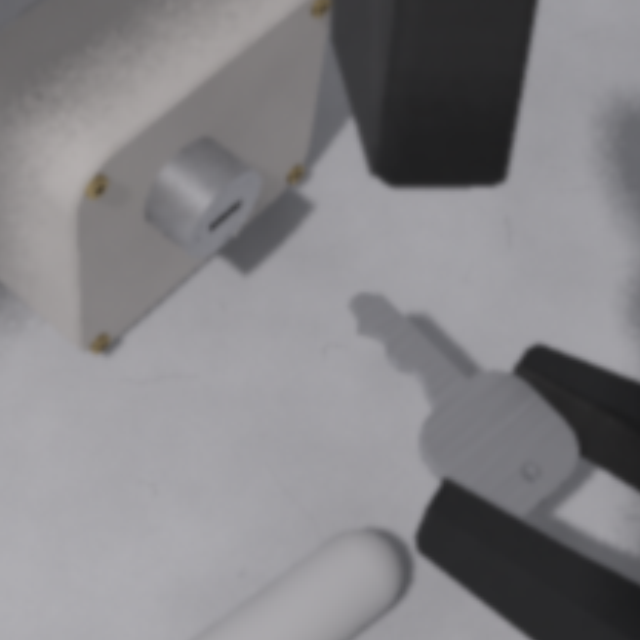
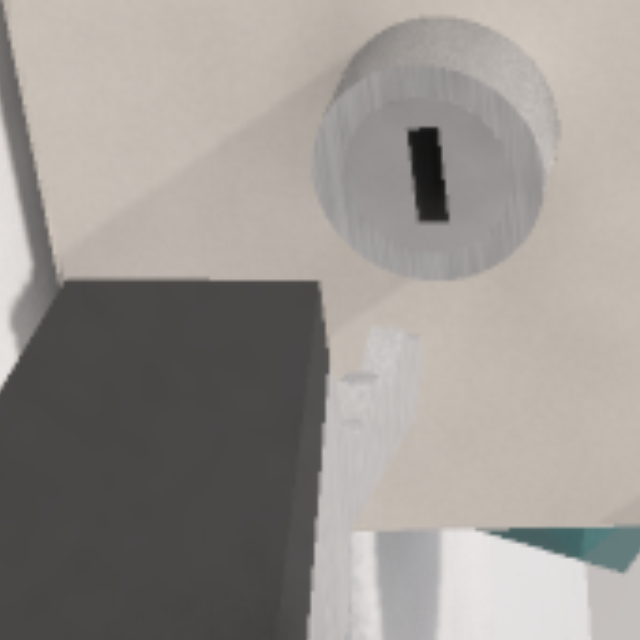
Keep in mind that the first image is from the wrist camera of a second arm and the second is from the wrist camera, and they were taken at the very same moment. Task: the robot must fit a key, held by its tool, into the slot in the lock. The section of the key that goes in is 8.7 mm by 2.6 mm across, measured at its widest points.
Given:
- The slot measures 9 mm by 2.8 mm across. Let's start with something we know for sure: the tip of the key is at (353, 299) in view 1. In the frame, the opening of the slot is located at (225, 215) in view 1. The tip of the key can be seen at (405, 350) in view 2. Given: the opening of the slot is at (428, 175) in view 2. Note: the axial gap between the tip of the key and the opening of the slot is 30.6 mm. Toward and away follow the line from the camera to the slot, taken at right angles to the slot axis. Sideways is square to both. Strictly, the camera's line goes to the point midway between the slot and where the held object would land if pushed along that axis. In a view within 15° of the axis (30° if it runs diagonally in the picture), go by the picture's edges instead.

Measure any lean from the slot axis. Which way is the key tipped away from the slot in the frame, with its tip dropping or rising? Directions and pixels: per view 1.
rising
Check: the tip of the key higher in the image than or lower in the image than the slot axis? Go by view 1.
higher
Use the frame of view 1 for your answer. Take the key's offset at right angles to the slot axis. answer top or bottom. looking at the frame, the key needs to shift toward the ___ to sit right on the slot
bottom
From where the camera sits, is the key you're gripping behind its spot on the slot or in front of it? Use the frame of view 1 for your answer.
In front
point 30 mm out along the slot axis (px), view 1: (344, 309)
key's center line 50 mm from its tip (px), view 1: (544, 493)
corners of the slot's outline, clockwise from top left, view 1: (209, 225), (241, 197), (240, 206), (209, 233)
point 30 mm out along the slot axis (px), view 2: (372, 330)
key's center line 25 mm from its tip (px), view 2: (323, 484)
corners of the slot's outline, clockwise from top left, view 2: (406, 128), (438, 127), (449, 222), (418, 222)
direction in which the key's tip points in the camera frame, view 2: [0.11, -0.44, 0.89]
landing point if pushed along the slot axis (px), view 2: (458, 190)
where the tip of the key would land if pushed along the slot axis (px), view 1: (231, 203)
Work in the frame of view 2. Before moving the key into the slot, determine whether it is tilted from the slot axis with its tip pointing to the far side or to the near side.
far side
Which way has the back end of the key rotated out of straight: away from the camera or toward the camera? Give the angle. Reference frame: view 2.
Toward the camera, 3°
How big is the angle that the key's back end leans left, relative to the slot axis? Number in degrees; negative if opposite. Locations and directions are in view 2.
+6
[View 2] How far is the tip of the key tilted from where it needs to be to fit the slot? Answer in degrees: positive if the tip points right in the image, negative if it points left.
+6°
